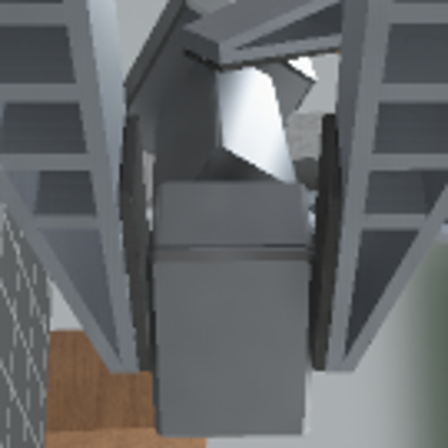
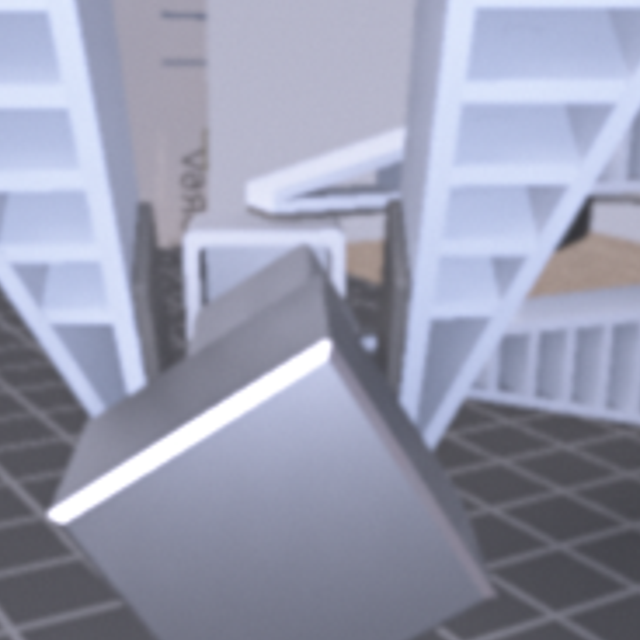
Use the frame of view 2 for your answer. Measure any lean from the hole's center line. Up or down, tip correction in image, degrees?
Down 3°
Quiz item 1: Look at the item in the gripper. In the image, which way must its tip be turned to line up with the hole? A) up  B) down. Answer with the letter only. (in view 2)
B
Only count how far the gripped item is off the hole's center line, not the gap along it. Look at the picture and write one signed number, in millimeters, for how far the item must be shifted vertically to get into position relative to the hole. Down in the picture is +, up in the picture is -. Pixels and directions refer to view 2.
-1.3 mm
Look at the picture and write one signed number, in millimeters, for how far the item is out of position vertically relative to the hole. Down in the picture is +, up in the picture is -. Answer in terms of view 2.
+1.3 mm
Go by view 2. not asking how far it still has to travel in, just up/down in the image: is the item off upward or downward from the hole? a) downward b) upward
a
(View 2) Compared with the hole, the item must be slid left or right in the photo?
Left
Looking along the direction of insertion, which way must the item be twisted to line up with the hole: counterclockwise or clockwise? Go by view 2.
clockwise
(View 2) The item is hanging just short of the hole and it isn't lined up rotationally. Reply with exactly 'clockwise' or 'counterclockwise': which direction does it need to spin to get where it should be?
clockwise
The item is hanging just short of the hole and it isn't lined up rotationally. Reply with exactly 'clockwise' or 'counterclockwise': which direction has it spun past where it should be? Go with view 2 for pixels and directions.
counterclockwise
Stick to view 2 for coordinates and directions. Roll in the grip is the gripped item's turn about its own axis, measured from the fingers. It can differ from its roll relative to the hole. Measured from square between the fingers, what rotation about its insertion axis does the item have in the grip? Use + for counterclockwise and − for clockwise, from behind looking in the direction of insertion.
32°
